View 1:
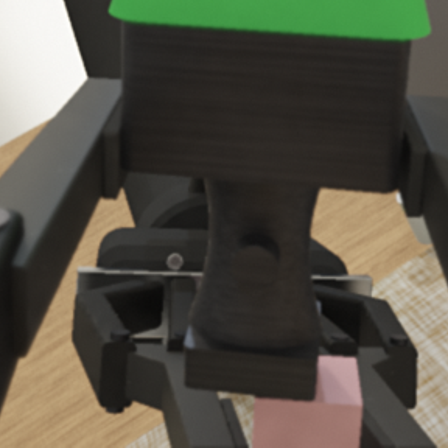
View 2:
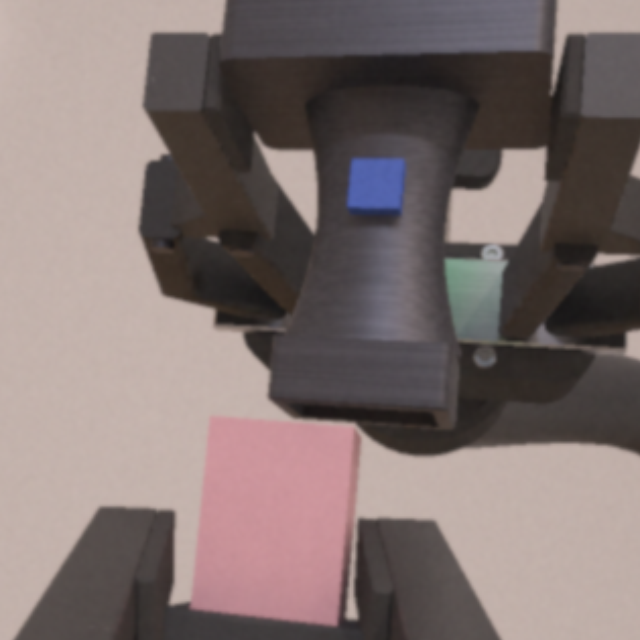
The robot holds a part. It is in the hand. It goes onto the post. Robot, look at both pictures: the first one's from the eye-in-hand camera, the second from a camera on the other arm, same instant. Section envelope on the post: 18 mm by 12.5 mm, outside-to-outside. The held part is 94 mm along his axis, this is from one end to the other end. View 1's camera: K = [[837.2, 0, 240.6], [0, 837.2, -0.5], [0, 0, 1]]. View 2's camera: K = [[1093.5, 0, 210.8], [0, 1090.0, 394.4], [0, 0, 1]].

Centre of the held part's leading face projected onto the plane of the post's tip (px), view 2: [362, 432]
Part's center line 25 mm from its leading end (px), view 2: [379, 227]
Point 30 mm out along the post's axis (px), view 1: [317, 219]
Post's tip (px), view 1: [307, 377]
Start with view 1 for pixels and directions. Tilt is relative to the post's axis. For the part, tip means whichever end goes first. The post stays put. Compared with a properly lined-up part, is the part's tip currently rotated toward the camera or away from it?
The tip is rotated 1.8° away from the camera.
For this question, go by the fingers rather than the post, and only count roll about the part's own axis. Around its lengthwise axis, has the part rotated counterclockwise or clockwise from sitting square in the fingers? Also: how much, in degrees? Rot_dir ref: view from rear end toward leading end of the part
3.7° clockwise
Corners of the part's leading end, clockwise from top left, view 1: [198, 327], [317, 339], [315, 404], [182, 389]
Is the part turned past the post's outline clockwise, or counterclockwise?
clockwise
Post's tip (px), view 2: [288, 426]
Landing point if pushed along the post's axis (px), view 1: [252, 374]
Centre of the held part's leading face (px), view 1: [253, 363]
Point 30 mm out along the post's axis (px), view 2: [308, 202]
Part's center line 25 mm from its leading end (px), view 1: [259, 234]
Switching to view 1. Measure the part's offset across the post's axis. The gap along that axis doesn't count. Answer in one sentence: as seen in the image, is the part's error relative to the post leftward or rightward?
Its error is leftward.
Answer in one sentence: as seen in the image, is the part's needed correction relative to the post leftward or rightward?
Its needed correction is rightward.
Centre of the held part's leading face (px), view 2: [363, 415]
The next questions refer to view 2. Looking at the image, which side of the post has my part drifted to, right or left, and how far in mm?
Right, 9.4 mm
